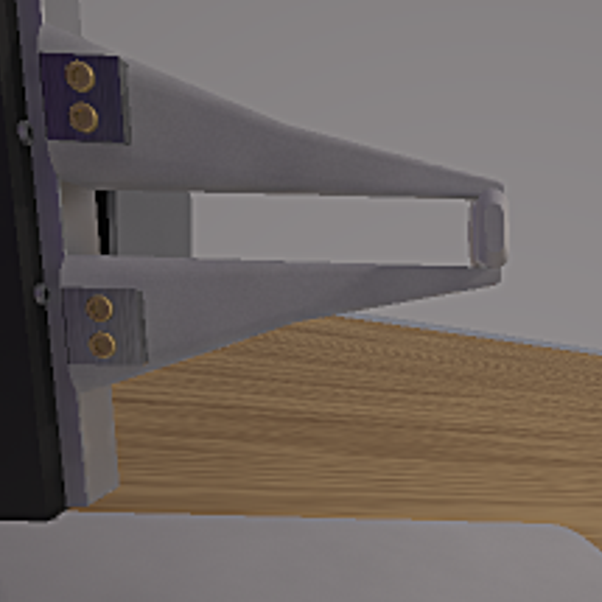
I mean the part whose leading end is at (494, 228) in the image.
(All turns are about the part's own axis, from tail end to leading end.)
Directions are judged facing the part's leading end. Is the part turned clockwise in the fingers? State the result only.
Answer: no
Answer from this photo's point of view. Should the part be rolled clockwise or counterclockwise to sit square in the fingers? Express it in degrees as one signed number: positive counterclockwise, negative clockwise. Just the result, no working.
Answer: -4.1
